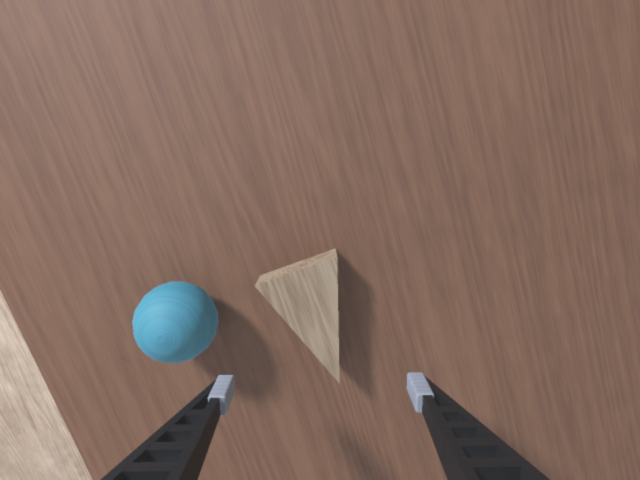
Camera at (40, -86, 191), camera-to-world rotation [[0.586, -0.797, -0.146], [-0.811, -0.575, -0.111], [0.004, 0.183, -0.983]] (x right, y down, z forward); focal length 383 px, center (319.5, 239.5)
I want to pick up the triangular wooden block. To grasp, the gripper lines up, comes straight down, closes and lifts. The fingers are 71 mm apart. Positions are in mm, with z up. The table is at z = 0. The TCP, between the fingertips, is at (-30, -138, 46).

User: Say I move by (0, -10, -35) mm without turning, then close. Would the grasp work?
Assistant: Yes.
